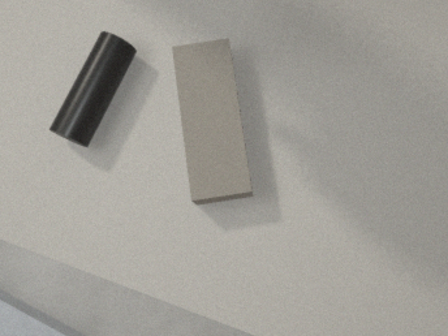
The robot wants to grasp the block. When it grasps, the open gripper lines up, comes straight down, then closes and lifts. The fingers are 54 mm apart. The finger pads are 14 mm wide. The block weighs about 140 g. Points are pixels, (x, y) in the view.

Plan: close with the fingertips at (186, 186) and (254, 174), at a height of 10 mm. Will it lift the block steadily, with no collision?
Yes
